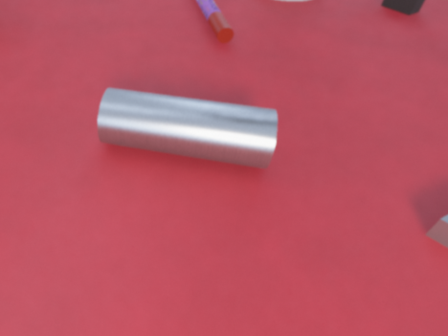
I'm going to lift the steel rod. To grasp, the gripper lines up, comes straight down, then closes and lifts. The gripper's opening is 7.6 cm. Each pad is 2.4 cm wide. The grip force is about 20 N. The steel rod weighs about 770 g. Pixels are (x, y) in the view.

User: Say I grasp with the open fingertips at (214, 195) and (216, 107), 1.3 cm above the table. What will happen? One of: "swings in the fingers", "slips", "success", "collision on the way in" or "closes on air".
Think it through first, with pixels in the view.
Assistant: Way in: clear.
The fingers overlap it by 2.3 cm from their tips.
Width at the pads: 3.7 cm
Once gripped, the pads press on it head-on.
Weight: about 770 g
Center of mass: (184, 126), 2.0 cm horizontally from the middle of where it's gripped
The pads can hold that.
Answer: success
